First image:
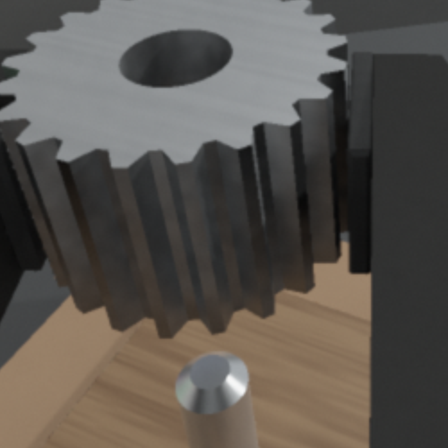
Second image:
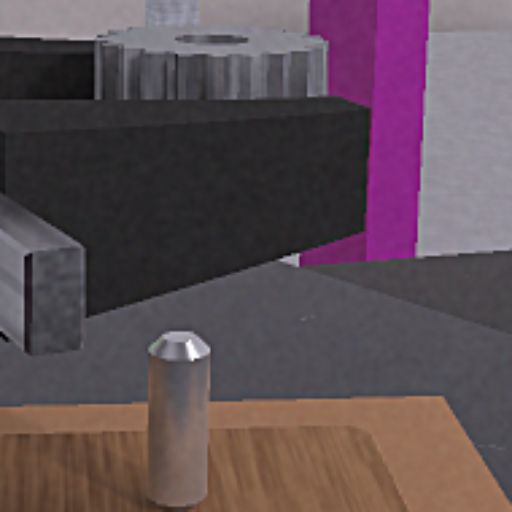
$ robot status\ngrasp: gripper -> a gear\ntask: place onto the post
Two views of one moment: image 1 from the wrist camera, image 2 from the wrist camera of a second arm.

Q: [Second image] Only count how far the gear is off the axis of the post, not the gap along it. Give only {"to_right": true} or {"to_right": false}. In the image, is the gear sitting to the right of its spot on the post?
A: {"to_right": true}
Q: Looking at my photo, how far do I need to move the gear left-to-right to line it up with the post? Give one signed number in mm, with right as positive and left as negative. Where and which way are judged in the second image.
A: -4 mm
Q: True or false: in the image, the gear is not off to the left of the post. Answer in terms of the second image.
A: True
